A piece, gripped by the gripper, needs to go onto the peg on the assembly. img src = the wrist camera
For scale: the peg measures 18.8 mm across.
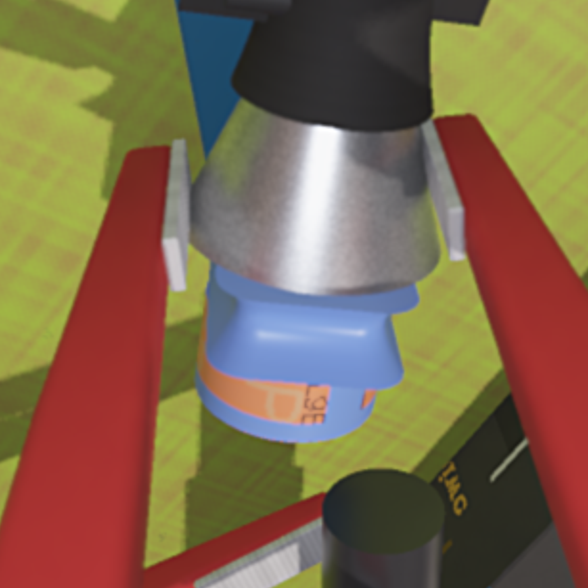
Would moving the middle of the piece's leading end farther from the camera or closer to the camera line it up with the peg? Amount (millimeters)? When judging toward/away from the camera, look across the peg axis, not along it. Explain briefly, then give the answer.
Leading end at [285, 387], peg at [383, 509]
Gap along the axis ≈ 22.2 mm
Pushed straight on, it lands at [286, 506]
Its miss has a component of 1.8 px farther from the camera
Scale that way ≈ 4.63 px/mm
Offset = 1.8 / 4.63 = 0.4 mm
Answer: 0.4 mm closer
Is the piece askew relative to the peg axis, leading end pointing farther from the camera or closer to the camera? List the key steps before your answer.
If it were straight, the piece would be seen about 53° from end-on
It's seen about 56° from end-on
Its back end leans 56 - 53 = 3° farther from the camera, so its leading end points closer to the camera
Answer: closer
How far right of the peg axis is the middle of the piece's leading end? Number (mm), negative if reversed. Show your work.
Leading end at [285, 387], peg at [383, 509]
Gap along the axis ≈ 22.2 mm
Pushed straight on, it lands at [286, 506]
Its miss has a component of 96.7 px left
Scale that way ≈ 6.58 px/mm
Offset = 96.7 / 6.58 = 14.7 mm
Answer: -14.7
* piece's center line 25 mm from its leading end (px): [310, 233]
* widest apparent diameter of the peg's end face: 123 px
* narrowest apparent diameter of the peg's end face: 87 px
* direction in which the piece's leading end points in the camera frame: [-0.16, 0.91, 0.39]
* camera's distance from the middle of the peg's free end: 18.3 cm
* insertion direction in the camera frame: [-0.01, 0.90, 0.44]
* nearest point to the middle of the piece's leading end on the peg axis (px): [387, 390]
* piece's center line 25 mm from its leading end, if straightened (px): [283, 236]
